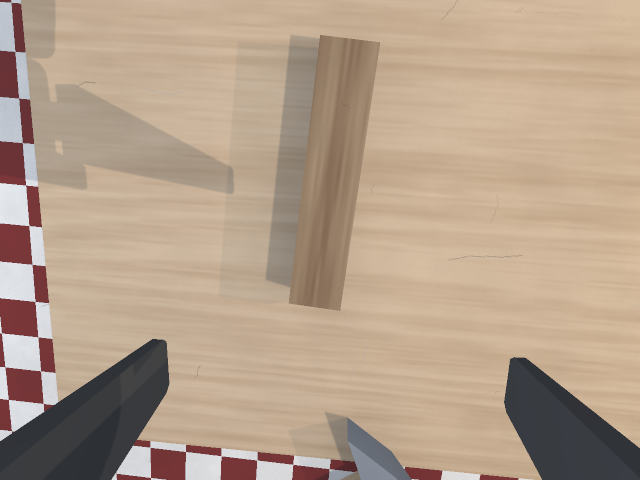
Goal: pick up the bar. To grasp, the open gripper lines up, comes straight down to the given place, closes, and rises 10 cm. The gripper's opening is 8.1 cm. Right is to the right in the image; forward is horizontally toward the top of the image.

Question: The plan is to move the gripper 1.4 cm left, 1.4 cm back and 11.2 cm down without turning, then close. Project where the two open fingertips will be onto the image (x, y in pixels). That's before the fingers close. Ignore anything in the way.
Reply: (236, 275) and (389, 282)

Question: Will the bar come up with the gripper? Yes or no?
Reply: No

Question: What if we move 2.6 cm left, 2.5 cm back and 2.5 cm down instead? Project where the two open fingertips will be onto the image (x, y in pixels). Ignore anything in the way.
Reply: (128, 389) and (380, 404)

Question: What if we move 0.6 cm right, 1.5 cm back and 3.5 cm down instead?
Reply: (234, 349) and (477, 362)

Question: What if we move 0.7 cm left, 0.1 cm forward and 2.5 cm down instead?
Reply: (180, 317) and (447, 330)
